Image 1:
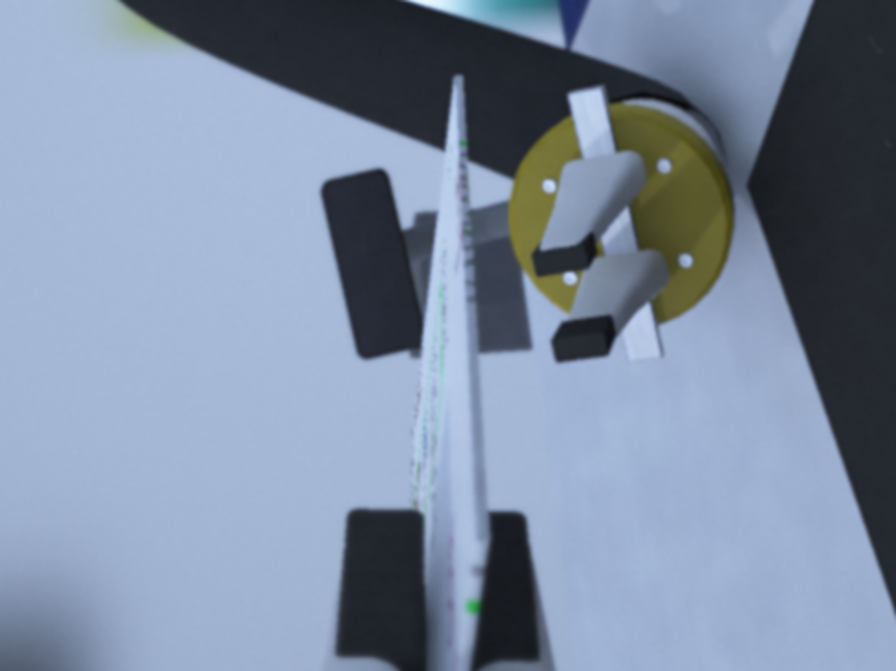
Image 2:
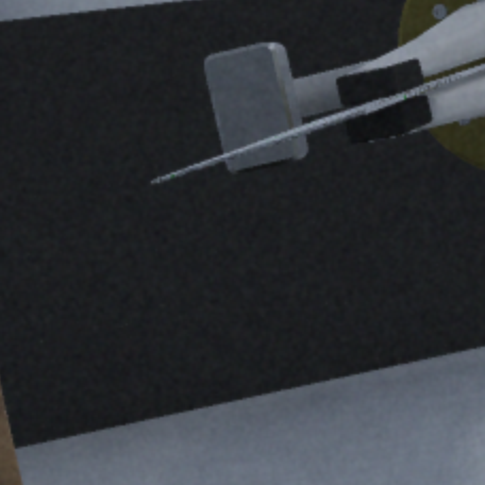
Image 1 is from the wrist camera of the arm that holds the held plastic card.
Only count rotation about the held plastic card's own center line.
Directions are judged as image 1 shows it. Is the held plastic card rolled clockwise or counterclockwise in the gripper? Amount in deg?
clockwise, 6°

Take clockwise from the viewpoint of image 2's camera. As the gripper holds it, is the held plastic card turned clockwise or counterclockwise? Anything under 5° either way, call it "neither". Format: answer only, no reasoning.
counterclockwise
